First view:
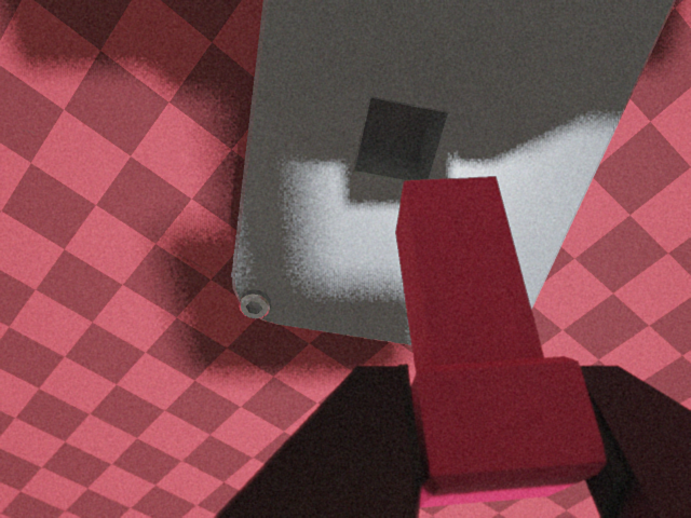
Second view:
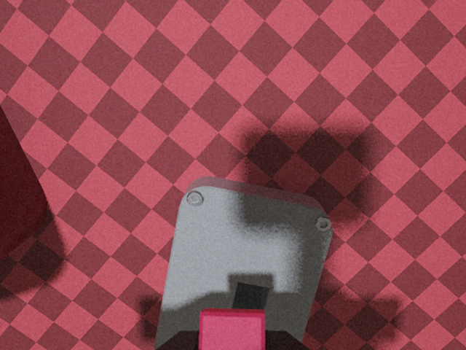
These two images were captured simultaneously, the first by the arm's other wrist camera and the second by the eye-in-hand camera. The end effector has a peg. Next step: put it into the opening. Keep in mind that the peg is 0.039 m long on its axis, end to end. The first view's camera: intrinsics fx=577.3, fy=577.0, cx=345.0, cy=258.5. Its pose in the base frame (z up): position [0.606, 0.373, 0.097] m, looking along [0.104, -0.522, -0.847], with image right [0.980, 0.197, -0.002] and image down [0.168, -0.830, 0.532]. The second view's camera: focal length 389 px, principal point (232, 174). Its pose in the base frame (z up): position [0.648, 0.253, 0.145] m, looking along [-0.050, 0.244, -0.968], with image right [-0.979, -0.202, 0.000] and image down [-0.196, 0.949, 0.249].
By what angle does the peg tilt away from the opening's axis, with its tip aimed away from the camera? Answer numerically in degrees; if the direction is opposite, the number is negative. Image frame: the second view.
28
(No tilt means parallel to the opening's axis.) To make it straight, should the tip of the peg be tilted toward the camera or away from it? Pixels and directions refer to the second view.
The tip should be tilted 28° toward the camera.
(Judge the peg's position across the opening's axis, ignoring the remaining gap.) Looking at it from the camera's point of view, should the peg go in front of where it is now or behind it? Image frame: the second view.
behind
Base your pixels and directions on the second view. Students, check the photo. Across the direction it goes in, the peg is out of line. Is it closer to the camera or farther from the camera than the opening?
Closer
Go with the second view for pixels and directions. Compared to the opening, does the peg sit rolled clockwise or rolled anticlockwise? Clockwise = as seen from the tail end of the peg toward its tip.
anticlockwise
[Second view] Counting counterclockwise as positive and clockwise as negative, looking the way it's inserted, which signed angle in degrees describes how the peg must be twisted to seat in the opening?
-12°
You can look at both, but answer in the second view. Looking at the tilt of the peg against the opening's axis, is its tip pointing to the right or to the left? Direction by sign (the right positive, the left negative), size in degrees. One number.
3
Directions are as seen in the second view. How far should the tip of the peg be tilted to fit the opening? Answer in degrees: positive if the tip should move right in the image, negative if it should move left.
-3°
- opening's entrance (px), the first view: (400, 143)
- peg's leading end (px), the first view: (442, 203)
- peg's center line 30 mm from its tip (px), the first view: (483, 410)
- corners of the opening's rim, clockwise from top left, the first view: (371, 98), (448, 114), (426, 185), (354, 171)
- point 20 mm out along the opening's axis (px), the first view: (411, 194)
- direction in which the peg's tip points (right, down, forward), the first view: [-0.08, -0.87, 0.49]
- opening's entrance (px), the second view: (250, 299)
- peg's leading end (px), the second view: (240, 327)
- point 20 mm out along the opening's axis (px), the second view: (252, 330)
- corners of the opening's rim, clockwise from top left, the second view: (238, 282), (269, 288), (262, 316), (231, 310)
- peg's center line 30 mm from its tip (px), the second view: (233, 342)
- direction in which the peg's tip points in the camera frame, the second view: [0.08, 0.24, 0.97]
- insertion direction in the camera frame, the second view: [0.00, -0.25, 0.97]
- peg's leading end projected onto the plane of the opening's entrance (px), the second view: (239, 296)
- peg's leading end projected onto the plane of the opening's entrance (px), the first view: (425, 151)
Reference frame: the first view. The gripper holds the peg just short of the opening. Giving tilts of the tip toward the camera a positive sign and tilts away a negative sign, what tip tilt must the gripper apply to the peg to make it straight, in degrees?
-28°
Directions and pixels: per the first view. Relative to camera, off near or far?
Far
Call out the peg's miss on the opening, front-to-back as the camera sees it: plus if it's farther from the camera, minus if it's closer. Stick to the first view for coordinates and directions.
+2.7 mm
